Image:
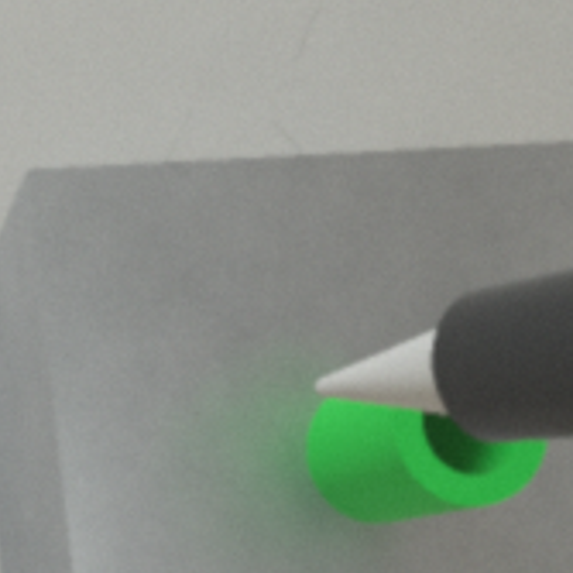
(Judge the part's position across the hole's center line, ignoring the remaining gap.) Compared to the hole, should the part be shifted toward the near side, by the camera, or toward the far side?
Toward the far side, 18.4 mm.
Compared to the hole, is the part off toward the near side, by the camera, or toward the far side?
Toward the near side, 18.4 mm.
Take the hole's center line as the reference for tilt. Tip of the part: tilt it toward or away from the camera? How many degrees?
Away, 9°
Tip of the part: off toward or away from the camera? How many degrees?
Toward, 9°
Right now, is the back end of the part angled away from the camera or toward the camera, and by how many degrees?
Away from the camera, 9 degrees
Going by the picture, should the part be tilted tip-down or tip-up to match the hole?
tip-down
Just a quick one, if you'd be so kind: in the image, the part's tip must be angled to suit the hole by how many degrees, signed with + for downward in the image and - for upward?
+8°
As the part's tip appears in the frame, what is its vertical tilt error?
Tip tilted up
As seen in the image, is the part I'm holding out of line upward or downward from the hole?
upward
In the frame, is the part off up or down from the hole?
up
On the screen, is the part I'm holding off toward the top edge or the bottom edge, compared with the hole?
top
